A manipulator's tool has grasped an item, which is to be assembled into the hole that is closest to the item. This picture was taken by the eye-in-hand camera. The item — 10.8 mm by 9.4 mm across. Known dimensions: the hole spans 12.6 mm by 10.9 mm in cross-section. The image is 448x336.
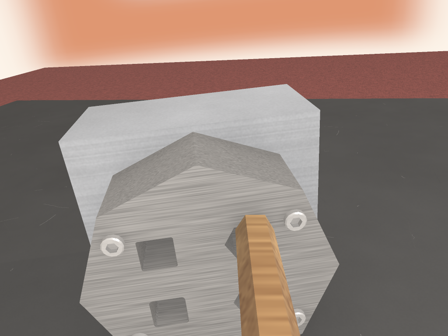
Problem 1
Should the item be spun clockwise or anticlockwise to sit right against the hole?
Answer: anticlockwise

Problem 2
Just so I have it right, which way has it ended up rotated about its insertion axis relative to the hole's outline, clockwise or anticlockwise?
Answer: Clockwise

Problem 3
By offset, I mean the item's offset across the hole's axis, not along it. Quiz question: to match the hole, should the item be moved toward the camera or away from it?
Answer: Away from it

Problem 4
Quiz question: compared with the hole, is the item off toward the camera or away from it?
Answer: Toward it

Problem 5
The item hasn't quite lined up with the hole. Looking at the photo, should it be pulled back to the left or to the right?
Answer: It should be pulled back to the left.

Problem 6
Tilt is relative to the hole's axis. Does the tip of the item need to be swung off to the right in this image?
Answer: No.

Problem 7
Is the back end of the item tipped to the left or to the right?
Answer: left

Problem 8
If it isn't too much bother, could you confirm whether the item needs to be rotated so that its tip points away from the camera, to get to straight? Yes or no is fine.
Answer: No
